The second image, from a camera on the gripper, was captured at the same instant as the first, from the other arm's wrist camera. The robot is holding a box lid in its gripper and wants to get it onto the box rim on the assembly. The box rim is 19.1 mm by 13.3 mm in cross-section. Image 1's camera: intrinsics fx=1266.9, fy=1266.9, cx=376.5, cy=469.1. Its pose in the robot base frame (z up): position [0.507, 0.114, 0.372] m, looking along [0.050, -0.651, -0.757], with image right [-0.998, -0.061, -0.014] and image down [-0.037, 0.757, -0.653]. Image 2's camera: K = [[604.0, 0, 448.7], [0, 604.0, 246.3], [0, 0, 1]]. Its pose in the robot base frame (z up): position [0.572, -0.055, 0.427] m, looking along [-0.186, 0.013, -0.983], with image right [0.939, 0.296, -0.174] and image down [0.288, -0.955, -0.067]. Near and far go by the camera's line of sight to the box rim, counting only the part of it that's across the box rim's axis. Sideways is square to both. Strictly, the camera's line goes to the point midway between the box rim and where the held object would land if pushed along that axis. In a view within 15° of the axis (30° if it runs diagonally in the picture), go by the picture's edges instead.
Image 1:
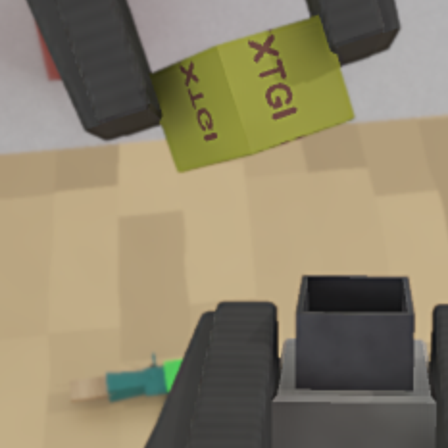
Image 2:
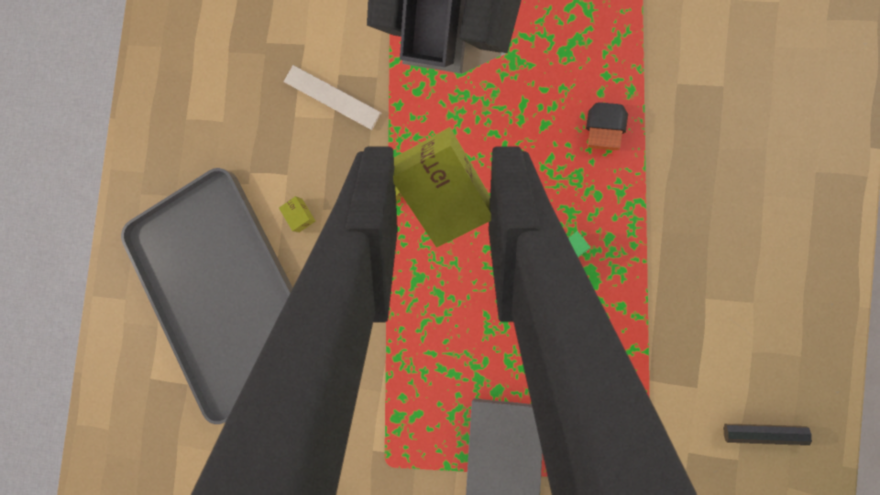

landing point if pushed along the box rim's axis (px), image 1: [265, 231]

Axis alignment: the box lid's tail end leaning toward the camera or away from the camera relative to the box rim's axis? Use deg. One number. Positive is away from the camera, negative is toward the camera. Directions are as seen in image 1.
5

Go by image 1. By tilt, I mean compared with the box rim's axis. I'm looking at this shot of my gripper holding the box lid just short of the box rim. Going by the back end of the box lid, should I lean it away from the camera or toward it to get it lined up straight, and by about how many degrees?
Toward the camera, 5°
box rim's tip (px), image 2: [425, 27]
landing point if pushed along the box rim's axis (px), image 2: [455, 165]
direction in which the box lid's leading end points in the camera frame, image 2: [-0.01, -0.49, 0.87]
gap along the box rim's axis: 11.8 mm
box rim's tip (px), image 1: [355, 293]

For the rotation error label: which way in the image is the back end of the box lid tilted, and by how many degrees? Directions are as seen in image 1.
Left, 18°

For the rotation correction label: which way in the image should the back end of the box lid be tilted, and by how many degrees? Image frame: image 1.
Right, 18°
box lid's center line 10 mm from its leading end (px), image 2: [443, 192]
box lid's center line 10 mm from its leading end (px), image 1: [241, 76]
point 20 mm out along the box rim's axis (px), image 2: [398, 32]

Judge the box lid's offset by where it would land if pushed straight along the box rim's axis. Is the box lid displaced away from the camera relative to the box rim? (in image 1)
Yes
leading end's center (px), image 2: [443, 176]

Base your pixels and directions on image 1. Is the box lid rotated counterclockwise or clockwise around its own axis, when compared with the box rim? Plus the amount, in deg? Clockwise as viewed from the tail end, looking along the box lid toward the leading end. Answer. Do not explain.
counterclockwise, 35°

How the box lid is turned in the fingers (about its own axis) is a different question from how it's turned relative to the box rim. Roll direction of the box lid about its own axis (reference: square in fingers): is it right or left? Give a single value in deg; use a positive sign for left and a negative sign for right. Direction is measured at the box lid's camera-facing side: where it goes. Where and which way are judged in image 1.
-30
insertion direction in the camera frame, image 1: [-0.02, 0.93, 0.37]
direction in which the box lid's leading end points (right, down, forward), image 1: [0.30, 0.91, 0.29]
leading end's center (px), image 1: [264, 147]
